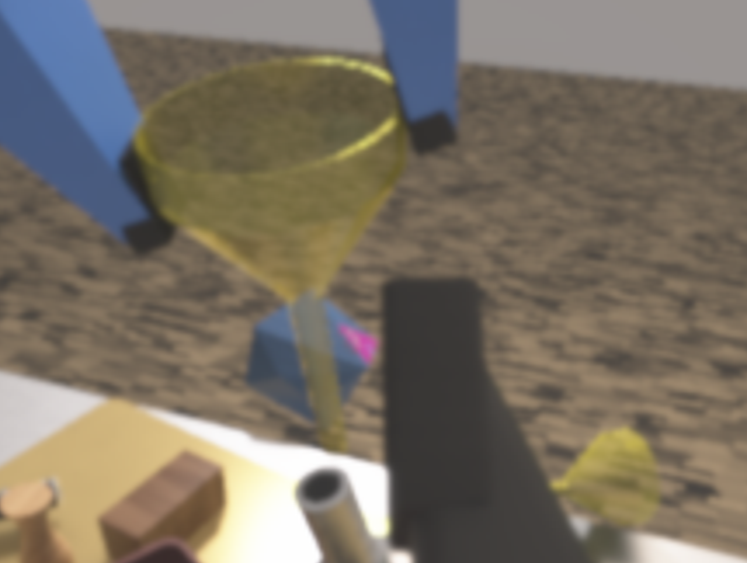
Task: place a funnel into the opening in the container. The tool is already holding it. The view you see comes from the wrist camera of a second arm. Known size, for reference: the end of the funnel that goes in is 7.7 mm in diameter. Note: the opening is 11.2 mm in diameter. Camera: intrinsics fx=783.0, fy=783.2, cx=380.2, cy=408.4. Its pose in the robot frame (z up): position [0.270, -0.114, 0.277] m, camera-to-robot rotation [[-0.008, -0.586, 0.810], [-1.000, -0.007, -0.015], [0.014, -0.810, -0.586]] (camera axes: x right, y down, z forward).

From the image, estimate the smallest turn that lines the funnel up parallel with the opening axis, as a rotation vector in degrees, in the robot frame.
[-8, 2, -1]
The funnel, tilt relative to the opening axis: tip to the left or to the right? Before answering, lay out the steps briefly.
Tip at (335, 450)
50 mm back along its center line: (302, 283)
If it were straight, that would be at (270, 282)
The difference has a component of 29.0 px to the right
At about 4.91 px/mm, that's 29.0 / 4.91 = 5.9 mm
Its rear end leans asin(5.9 / 50) = 7° that way, so its tip points to the left
Final answer: Left
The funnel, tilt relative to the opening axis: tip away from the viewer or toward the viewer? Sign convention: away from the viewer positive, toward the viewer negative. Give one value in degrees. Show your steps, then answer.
Tip at (335, 450)
50 mm back along its center line: (302, 283)
If it were straight, that would be at (270, 282)
The difference has a component of 10.2 px toward the viewer
At about 2.48 px/mm, that's 10.2 / 2.48 = 4.1 mm
Its rear end leans asin(4.1 / 50) = 5° that way, so its tip points away from the viewer
Final answer: 5
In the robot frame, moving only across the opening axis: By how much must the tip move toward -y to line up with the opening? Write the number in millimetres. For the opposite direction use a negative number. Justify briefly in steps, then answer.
Move to the right ≈ -6.6 mm, along [0.29, -0.92, 0.26]
Move away from the viewer ≈ 1.1 mm, along [0.95, 0.30, 0.02]
y: -6.6 × -0.92 + 1.1 × 0.3 = 6.4 mm
Final answer: -6.4
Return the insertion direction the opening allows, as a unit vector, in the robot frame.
[0.10, -0.25, -0.96]
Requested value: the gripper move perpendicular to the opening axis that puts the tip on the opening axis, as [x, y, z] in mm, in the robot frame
[-0.9, 6.4, -1.7]
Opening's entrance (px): (321, 486)
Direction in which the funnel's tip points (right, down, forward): [0.09, 0.71, 0.69]
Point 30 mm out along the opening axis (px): (285, 400)
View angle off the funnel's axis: 44 deg
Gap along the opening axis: 10.5 mm
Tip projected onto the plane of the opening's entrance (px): (346, 479)
